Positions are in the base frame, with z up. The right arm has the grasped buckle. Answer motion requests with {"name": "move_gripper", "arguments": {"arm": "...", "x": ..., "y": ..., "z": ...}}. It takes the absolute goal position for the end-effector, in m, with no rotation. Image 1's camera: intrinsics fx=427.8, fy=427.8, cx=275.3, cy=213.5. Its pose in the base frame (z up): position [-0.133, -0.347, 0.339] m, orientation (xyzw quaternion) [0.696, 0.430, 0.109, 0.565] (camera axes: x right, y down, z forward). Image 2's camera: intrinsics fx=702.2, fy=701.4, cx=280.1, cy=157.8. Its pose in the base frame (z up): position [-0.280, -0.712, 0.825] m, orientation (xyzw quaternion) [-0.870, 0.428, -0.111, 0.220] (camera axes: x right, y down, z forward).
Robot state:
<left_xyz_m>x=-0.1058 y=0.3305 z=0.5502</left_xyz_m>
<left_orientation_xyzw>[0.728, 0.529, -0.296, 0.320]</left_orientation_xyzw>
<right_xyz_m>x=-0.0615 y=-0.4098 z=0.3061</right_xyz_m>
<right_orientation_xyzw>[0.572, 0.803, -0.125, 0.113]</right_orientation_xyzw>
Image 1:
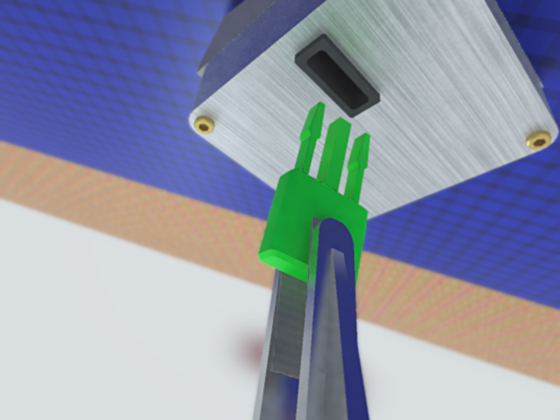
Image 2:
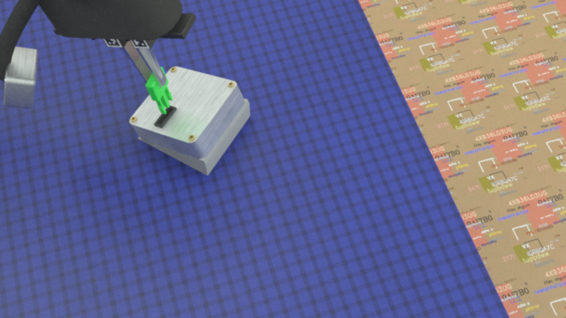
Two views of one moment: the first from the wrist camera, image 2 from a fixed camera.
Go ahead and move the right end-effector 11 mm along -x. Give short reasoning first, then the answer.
Now at x=-0.0615 y=-0.4098 z=0.3061
Move by x=-0.0110 y=0.0000 z=0.0000
x: -0.0615 - 0.0110 = -0.0725
y: -0.4098 + 0.0000 = -0.4098
z: 0.3061 + 0.0000 = 0.3061
Answer: {"name": "move_gripper", "arguments": {"arm": "right", "x": -0.0725, "y": -0.4098, "z": 0.3061}}

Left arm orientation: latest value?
[0.728, 0.529, -0.296, 0.320]

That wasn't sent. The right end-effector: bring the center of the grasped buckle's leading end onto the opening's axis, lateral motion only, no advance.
{"name": "move_gripper", "arguments": {"arm": "right", "x": -0.0674, "y": -0.4073, "z": 0.3049}}
